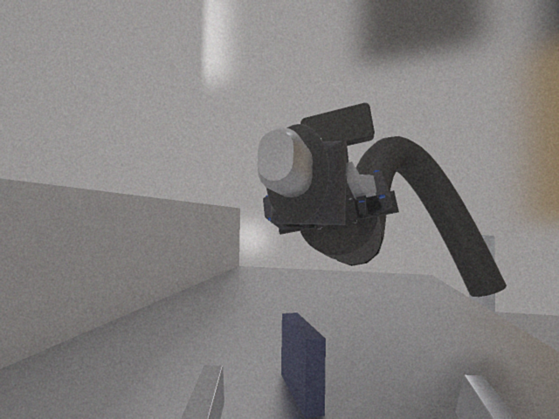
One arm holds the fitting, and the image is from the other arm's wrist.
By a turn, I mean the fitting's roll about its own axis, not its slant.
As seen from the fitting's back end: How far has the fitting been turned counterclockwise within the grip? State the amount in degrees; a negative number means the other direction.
+11.7
